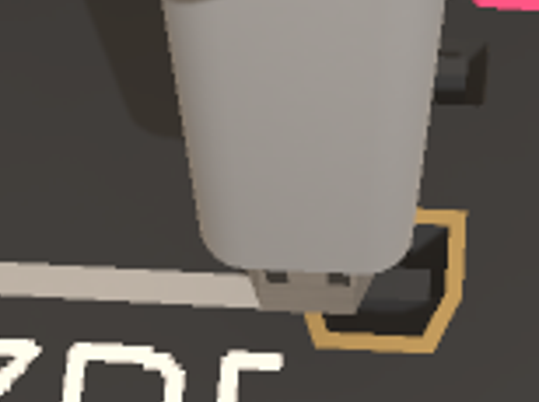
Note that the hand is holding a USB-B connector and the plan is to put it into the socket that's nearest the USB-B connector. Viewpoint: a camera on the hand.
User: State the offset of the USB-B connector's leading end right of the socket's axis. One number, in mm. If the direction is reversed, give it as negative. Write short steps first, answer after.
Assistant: Leading end at (310, 258), socket at (379, 277)
Gap along the axis ≈ 3.6 mm
Pushed straight in, it lands at (314, 281)
Its miss has a component of 65.2 px left
Scale that way ≈ 15.81 px/mm
Offset = 65.2 / 15.81 = 4.1 mm
So: -4.1
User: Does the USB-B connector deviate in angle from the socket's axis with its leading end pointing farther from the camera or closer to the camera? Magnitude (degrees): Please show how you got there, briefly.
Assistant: If it were straight, the USB-B connector would be seen about 24° from end-on
It's seen about 23° from end-on
Its tail end leans 24 - 23 = 1° closer to the camera, so its leading end points farther from the camera
So: 1° farther
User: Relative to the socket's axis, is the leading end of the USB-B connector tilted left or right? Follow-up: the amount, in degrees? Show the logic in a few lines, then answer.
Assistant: Leading end at (310, 258)
20 mm back along its center line: (309, 96)
If it were straight, that would be at (288, 93)
The difference has a component of 20.9 px right
At about 20.33 px/mm, that's 20.9 / 20.33 = 1.0 mm
Its tail end leans asin(1.0 / 20) = 3° that way, so its leading end points left
So: 3° left
